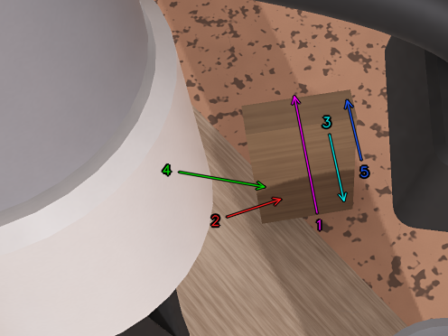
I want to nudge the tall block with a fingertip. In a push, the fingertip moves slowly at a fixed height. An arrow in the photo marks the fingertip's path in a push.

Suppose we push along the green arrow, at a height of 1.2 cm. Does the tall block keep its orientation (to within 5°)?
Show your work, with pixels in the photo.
The push goes from (179, 171) to (264, 186).
In the photo, it goes mostly right.
The center of mass is at (302, 162). Projected to the push's height, it's at (304, 193).
The push's line passes through the center of mass.
Pushing right, through the center of mass, slides it with almost no turn.
Answer: Yes.
